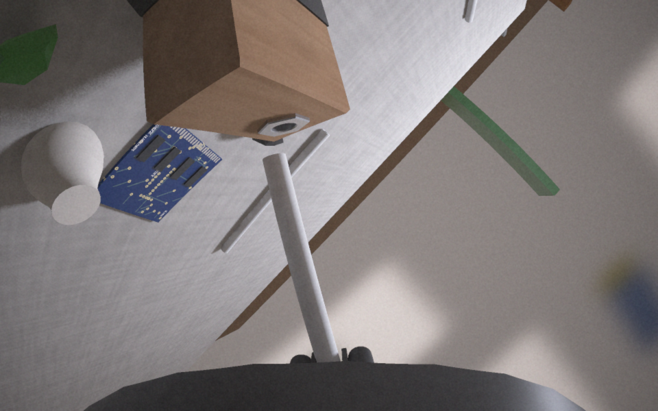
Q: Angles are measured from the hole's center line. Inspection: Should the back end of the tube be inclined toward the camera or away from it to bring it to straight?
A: The back end should be inclined 2° away from the camera.
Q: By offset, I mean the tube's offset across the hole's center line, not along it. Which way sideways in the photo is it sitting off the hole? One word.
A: left
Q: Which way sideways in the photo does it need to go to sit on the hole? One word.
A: right
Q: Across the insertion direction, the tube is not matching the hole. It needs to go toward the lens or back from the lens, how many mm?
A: Toward the lens, 2 mm.
